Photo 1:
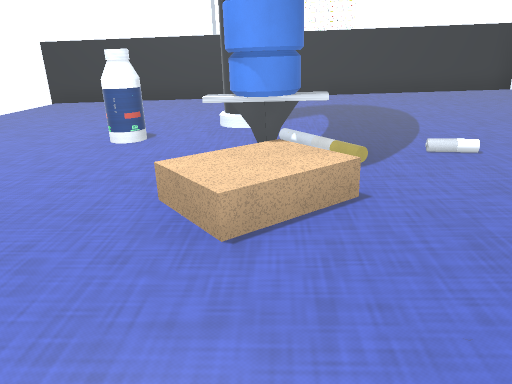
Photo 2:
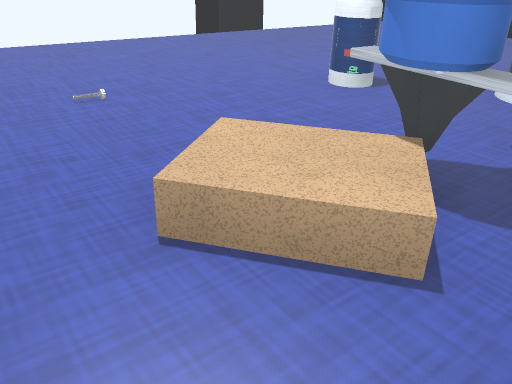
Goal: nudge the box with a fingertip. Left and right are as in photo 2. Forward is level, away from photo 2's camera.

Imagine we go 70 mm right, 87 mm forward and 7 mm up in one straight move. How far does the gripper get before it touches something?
All the way
